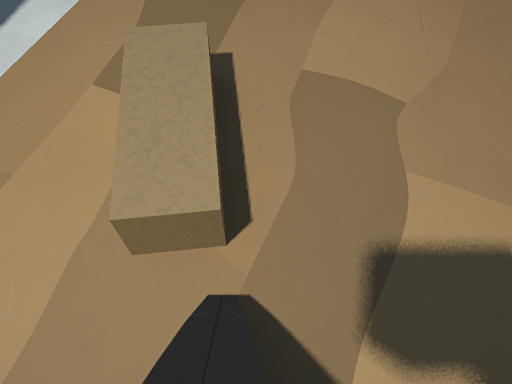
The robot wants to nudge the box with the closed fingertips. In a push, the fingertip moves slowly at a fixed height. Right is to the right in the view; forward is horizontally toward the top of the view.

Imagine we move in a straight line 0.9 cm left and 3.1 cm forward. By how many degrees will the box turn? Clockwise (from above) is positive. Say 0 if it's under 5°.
0

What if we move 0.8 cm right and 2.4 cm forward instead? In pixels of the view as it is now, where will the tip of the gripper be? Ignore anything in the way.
(251, 236)

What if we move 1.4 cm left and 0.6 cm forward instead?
(175, 293)
